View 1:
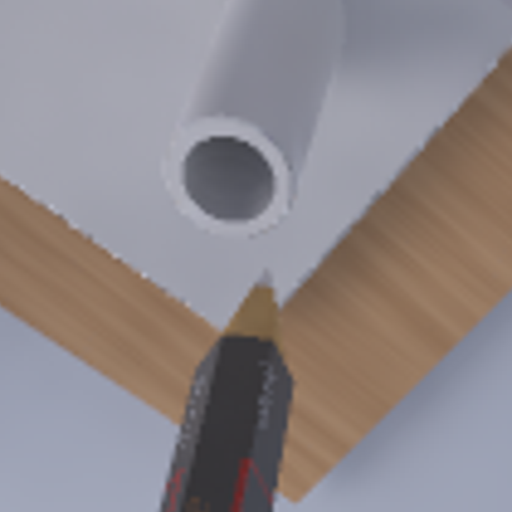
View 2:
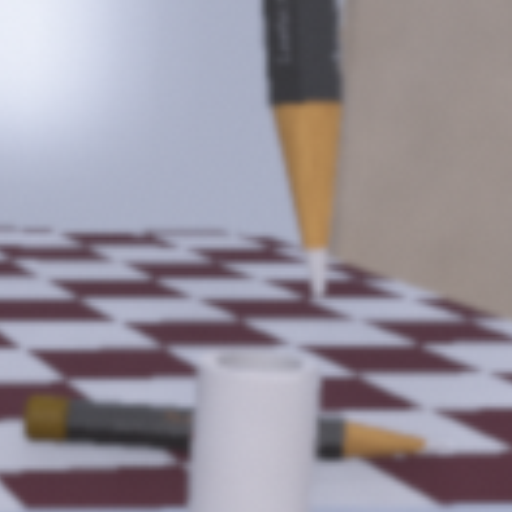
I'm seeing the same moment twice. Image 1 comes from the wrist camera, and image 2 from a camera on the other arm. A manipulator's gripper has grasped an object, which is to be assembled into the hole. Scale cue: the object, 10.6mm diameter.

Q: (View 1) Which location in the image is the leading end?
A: (267,273)

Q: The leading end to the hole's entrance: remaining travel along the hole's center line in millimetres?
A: 8.0 mm

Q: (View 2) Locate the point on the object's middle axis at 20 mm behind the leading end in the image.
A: (309,140)

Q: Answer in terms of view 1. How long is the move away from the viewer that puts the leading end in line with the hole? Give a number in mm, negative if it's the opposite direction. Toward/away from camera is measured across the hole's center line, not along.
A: -4.5

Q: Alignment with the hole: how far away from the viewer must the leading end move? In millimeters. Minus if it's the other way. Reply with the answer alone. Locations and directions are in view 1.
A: -4.5

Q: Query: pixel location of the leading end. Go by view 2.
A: (318,296)

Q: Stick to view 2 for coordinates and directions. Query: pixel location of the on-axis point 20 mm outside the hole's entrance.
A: (270,204)

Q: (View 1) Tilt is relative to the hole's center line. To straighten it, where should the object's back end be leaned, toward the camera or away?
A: It should be leaned away from the camera.

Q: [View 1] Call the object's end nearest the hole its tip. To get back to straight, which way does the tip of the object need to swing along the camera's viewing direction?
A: Toward the camera

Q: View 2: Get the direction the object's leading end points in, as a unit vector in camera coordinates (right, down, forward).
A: [0.06, 1.00, 0.08]

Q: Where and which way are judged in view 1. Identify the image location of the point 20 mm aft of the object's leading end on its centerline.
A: (249,355)

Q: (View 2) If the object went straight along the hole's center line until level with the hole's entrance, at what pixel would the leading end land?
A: (313,357)

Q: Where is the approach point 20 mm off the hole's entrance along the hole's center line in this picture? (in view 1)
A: (193,276)

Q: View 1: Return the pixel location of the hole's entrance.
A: (228,180)

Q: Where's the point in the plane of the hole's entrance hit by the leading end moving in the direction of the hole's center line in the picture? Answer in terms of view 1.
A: (279,235)

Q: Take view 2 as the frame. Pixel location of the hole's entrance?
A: (259,361)

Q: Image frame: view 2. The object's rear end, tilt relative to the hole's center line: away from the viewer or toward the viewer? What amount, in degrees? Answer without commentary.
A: 5 degrees away

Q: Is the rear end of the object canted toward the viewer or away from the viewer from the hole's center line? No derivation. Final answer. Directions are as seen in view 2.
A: Away
